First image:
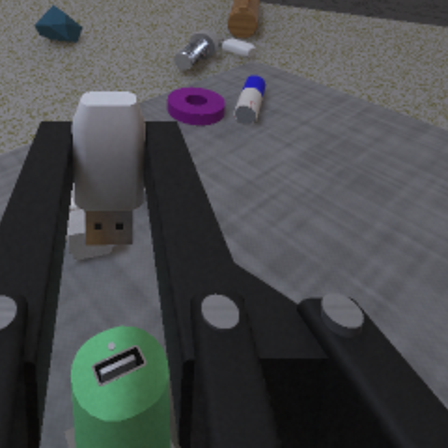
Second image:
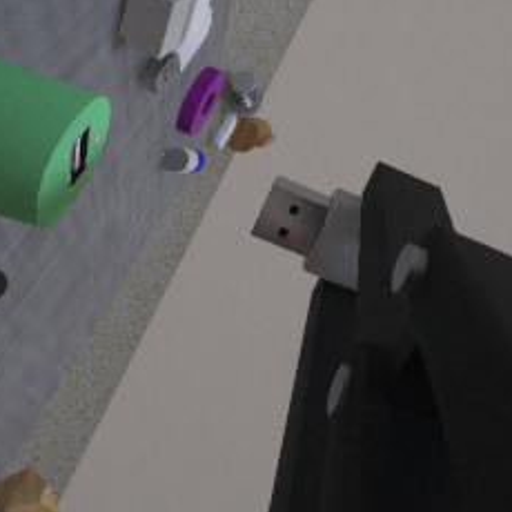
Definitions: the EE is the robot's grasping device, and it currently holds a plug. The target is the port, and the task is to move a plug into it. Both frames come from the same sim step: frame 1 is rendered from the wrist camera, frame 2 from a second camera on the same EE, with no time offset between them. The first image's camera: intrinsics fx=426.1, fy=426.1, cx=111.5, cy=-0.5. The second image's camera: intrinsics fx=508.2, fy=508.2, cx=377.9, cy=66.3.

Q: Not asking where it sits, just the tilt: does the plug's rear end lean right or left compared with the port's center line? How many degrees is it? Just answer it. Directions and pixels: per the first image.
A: Right, 2°
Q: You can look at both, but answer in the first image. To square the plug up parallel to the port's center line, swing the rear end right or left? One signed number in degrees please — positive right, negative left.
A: -2
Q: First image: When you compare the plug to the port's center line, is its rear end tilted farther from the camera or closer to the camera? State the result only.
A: Closer
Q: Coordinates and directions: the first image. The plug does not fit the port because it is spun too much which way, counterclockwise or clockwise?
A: clockwise
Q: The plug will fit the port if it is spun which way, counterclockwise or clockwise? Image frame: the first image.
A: counterclockwise
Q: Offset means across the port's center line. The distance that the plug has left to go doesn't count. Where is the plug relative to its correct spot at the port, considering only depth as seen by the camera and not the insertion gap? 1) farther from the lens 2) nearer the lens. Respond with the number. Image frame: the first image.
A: 1
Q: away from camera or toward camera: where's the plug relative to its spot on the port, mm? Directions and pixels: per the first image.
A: away from camera, 3.2 mm
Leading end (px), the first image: [109, 238]
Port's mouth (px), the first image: [119, 364]
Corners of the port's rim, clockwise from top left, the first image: [93, 366], [136, 346], [144, 363], [100, 384]
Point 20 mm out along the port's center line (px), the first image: [115, 298]
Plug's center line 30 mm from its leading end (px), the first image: [108, 132]
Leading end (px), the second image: [263, 204]
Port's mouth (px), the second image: [79, 158]
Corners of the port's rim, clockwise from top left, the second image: [88, 126], [84, 169], [69, 189], [72, 145]
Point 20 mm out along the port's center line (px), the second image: [186, 193]
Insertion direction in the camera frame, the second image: [-0.92, -0.36, -0.15]
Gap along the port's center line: 0.0343 m
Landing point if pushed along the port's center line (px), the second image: [89, 146]
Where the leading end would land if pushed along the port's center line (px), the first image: [114, 353]
